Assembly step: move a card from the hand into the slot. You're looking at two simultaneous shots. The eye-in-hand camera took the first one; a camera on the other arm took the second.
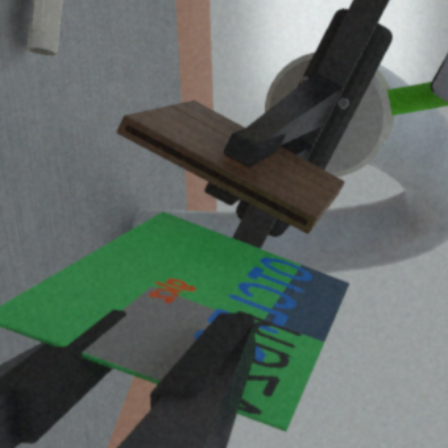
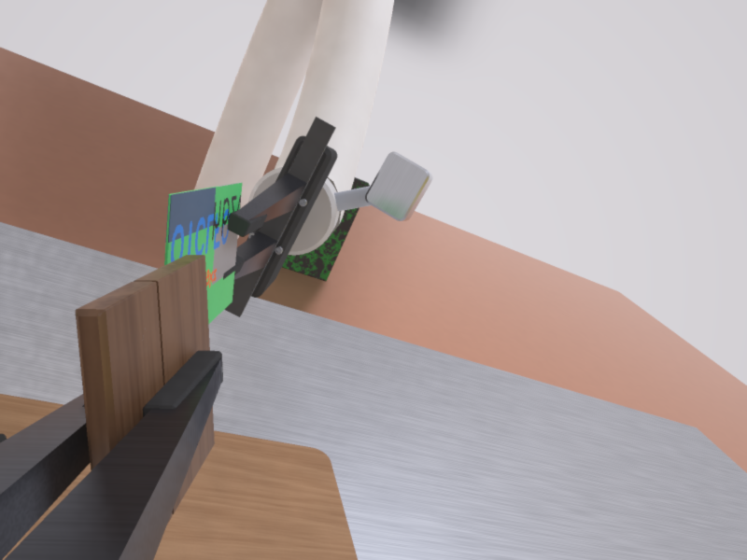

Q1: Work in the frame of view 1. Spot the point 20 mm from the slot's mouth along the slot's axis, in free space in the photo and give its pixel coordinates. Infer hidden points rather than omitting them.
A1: [194, 188]
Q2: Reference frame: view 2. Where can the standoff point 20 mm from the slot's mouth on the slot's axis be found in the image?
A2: [219, 332]
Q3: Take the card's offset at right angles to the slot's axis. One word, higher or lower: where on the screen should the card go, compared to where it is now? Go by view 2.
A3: lower
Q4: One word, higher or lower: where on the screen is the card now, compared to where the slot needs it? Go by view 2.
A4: higher
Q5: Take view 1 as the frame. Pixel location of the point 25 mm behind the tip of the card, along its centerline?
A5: [232, 274]
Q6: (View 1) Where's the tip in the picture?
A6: [256, 248]
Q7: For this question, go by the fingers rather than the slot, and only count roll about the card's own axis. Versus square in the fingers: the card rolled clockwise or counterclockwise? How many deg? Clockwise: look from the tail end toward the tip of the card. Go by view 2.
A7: 20° clockwise
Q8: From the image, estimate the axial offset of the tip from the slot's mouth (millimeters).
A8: 5.2
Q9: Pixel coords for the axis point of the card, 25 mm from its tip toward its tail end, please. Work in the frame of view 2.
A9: [191, 269]
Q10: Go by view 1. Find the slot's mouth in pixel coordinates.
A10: [217, 175]
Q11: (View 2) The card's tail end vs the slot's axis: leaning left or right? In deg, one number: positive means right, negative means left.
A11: 0
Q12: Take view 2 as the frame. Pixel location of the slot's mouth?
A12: [201, 352]
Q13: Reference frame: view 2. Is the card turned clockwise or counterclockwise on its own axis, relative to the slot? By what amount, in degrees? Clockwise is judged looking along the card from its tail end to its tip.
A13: 7° counterclockwise
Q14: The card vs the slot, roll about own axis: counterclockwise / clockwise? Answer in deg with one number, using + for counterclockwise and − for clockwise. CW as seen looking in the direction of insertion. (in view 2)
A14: 7
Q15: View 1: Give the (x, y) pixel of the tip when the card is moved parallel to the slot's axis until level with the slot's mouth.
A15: [261, 244]
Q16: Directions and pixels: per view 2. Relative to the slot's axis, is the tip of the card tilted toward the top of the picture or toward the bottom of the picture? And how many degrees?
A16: 0°
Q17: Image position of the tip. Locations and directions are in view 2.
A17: [164, 285]
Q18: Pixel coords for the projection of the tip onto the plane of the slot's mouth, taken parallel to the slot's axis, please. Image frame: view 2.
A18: [157, 289]
